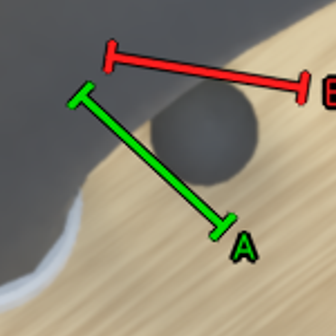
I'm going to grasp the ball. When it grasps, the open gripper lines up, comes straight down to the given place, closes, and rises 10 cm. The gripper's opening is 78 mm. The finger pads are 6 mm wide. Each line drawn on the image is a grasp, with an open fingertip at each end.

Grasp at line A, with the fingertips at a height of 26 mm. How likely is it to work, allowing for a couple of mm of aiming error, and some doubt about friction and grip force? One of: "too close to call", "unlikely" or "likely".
unlikely
